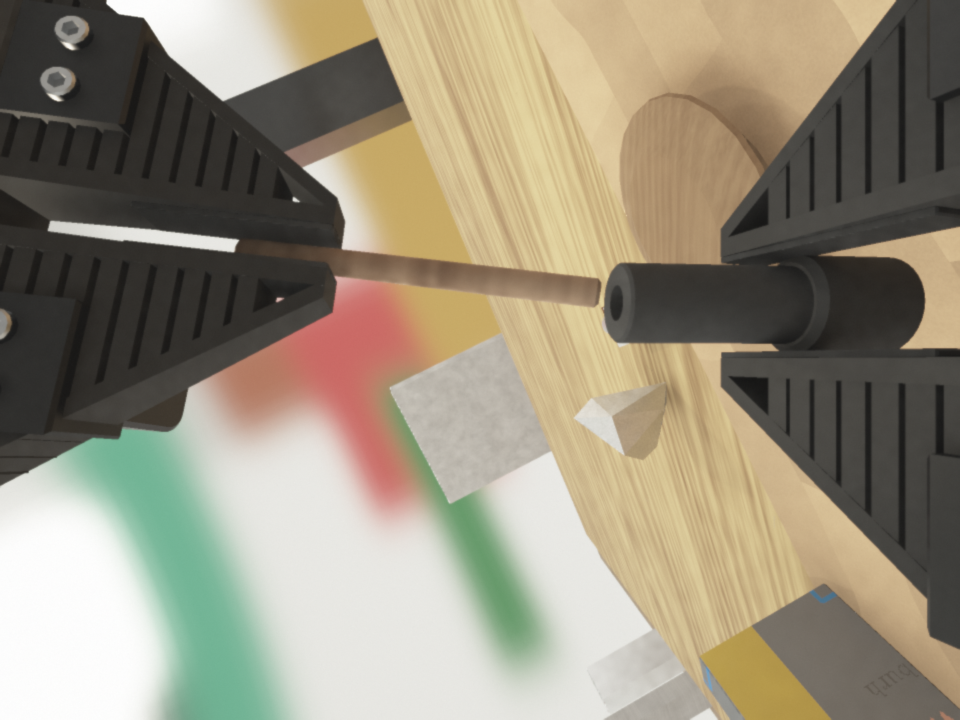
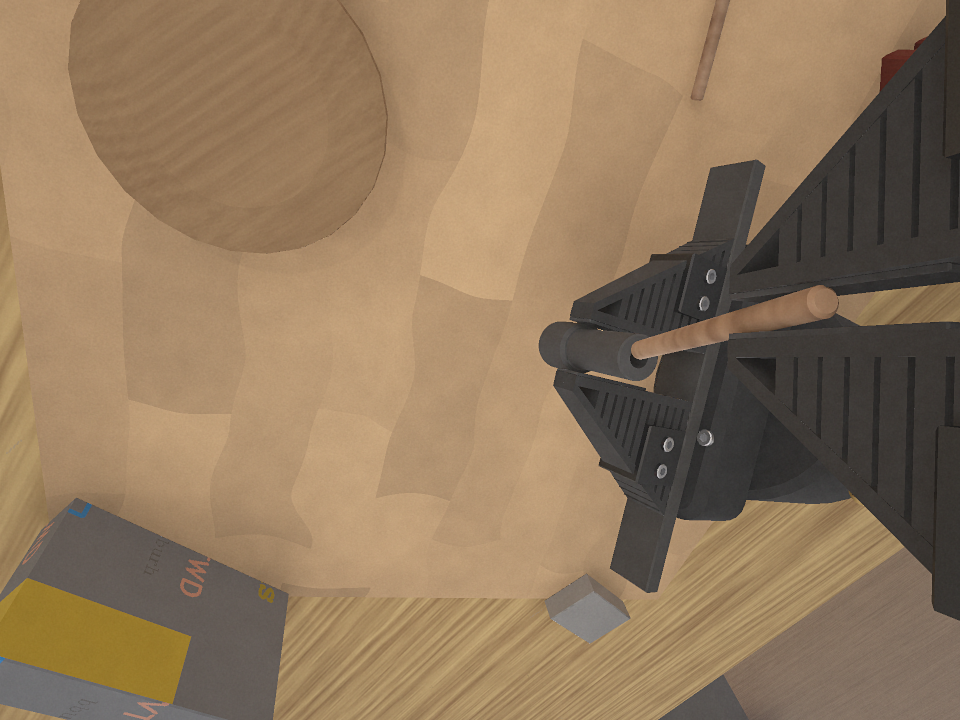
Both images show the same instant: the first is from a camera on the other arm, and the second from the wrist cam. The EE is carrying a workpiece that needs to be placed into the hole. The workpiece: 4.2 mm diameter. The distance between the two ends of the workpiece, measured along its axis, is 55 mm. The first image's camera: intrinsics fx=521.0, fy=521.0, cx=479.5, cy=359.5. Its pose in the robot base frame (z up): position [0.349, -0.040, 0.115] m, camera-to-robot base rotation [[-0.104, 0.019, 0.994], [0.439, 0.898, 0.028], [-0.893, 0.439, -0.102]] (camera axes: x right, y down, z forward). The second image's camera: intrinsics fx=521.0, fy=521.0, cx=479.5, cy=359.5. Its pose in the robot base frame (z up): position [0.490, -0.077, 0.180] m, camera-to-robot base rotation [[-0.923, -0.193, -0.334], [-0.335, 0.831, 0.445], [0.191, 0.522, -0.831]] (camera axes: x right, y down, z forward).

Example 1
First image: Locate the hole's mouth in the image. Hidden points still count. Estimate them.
[616, 303]

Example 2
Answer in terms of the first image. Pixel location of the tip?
[599, 293]

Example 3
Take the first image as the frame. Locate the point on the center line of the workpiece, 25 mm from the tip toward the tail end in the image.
[427, 273]

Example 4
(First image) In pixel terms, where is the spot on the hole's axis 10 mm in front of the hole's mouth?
[544, 302]

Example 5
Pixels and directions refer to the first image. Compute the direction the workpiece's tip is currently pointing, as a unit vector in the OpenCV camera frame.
[0.98, 0.14, -0.15]

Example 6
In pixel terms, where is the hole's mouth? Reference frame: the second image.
[639, 357]

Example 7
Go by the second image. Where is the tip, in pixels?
[639, 350]

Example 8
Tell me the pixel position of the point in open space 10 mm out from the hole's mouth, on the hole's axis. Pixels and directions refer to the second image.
[667, 362]

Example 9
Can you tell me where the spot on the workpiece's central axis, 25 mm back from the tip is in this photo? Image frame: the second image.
[696, 335]

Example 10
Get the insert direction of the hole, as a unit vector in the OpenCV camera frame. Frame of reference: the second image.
[-0.32, -0.10, 0.94]

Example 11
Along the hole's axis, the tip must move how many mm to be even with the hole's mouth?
1.7 mm

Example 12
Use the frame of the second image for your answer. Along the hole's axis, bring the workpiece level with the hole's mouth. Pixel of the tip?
[634, 349]

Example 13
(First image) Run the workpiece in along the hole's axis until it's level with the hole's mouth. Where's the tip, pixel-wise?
[611, 293]

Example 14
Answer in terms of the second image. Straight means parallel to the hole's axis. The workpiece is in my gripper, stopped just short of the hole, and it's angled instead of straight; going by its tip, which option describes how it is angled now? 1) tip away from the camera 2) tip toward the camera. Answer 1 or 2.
1

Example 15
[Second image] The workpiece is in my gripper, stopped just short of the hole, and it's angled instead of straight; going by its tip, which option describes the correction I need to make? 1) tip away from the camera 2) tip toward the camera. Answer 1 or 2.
2

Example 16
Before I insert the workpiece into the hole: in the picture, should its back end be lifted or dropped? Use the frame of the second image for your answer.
Dropped

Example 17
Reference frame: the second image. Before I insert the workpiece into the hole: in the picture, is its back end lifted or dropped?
Lifted

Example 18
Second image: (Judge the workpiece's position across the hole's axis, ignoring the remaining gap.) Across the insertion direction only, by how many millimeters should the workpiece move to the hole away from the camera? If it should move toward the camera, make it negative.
+1.6 mm
